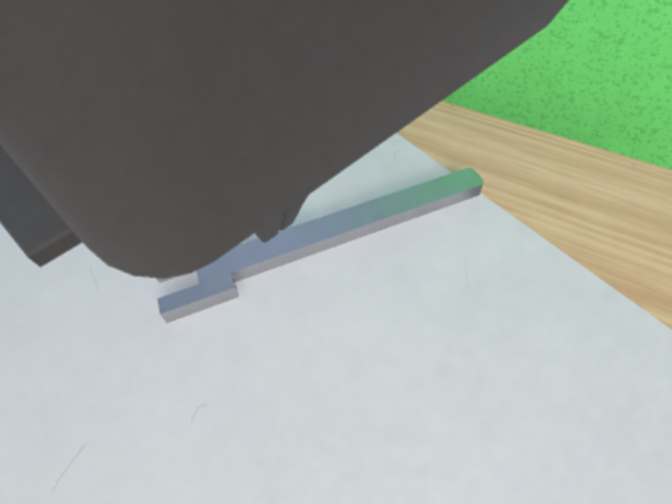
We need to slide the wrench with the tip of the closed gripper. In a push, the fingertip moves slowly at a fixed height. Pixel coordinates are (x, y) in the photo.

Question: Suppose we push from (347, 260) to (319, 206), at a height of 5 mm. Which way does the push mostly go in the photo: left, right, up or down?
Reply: up

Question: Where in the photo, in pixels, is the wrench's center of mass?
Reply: (317, 235)

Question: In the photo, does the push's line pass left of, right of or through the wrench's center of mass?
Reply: Right of it

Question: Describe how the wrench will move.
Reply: It slides, and turns counterclockwise by about 20° (seen from above).
